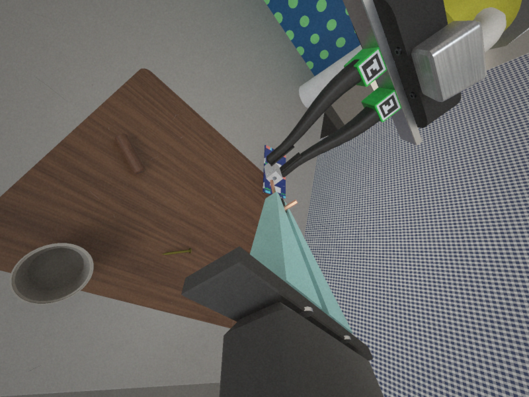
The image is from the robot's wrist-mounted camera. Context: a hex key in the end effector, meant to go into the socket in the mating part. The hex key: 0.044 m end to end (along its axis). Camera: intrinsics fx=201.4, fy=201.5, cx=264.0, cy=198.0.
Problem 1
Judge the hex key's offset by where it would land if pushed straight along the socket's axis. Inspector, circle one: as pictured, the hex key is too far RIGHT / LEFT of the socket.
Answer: Left

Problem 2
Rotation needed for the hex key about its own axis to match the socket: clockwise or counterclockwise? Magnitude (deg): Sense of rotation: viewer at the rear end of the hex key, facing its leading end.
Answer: Hard to tell from this view: somewhere between 7 deg clockwise and 64 deg counterclockwise. A closer look or another angle would help.
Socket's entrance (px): (274, 178)
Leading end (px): (271, 181)
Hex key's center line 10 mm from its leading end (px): (272, 187)
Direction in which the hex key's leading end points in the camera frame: [-0.08, -0.58, 0.81]
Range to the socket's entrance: 17.4 cm
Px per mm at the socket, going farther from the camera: 1.0
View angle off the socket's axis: 31 deg
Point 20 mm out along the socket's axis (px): (277, 191)
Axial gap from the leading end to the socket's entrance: 0.2 mm
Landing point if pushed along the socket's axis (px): (271, 180)
